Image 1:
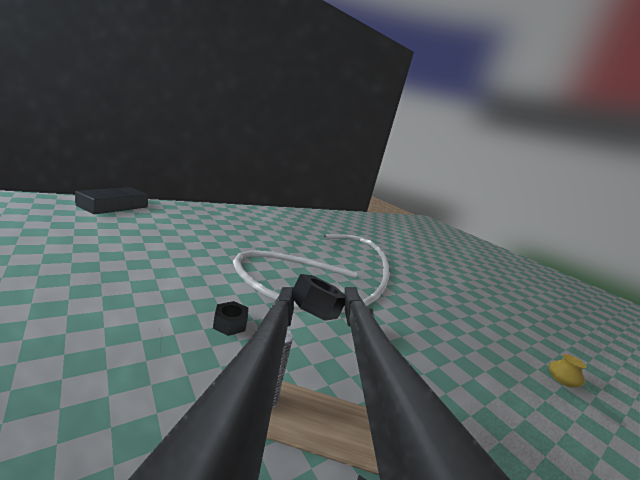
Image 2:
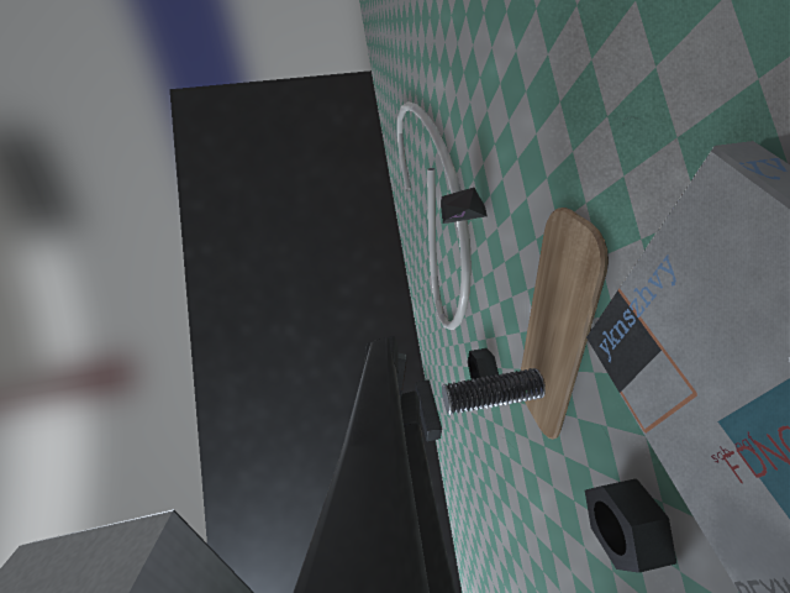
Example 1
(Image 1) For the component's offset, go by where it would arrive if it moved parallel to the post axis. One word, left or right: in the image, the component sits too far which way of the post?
right
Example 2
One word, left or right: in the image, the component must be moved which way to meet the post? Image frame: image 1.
left
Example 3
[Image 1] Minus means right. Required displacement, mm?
11 mm
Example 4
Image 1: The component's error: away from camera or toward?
Away from the camera.
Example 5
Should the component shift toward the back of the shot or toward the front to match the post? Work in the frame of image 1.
Toward the front
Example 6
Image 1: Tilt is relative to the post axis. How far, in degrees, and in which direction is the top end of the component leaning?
13° to the right
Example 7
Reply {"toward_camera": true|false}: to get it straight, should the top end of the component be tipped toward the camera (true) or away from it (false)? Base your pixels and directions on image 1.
{"toward_camera": true}
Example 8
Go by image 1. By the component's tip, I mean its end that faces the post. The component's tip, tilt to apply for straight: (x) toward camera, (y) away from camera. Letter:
y
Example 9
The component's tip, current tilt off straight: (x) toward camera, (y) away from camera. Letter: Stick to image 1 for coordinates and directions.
x
